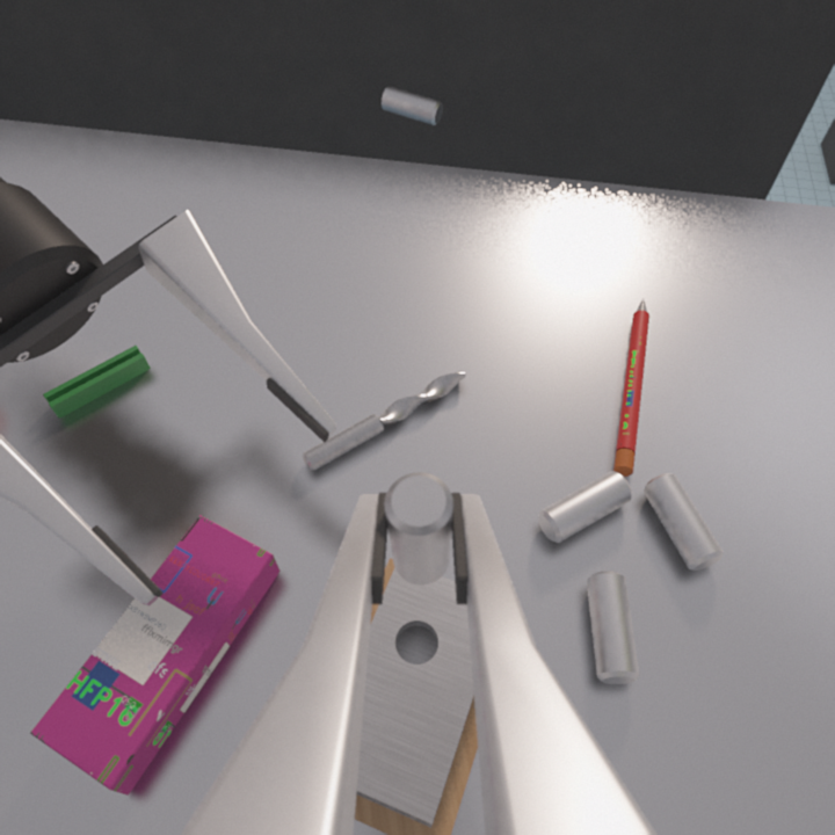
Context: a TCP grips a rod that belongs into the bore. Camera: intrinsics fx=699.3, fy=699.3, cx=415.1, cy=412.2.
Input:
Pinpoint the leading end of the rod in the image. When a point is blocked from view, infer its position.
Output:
[421, 558]
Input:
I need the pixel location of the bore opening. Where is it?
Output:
[416, 642]
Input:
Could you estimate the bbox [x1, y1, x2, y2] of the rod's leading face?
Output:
[399, 537, 443, 580]
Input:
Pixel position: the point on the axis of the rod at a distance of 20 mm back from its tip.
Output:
[420, 534]
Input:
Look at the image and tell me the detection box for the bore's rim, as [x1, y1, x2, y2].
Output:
[395, 620, 438, 664]
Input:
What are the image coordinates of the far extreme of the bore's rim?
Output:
[416, 620]
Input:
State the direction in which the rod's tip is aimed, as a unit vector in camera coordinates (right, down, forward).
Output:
[0.02, 0.50, 0.87]
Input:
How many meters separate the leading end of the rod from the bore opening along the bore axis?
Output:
0.0808 m
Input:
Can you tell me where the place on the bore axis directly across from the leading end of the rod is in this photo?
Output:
[416, 560]
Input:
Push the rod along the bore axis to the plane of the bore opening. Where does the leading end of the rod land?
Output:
[420, 640]
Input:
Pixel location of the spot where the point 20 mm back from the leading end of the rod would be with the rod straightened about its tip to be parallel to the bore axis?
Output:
[421, 529]
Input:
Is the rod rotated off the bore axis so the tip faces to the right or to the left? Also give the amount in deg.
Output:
1° right
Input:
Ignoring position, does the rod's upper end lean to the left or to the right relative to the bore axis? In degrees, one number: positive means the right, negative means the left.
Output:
-1
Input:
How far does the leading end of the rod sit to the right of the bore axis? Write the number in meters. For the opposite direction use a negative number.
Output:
+0.0015
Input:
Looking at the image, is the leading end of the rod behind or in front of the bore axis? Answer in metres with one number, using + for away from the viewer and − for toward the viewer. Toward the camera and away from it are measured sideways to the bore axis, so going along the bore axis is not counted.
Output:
+0.0005
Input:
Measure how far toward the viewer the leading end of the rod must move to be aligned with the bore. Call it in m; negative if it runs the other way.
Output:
+0.0005
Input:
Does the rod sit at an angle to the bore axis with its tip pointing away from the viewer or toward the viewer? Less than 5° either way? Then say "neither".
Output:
neither
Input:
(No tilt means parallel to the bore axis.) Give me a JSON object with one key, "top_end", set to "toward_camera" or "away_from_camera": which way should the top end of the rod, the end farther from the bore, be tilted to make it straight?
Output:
{"top_end": "away_from_camera"}
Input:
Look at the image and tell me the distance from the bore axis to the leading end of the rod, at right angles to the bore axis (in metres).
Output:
0.0016
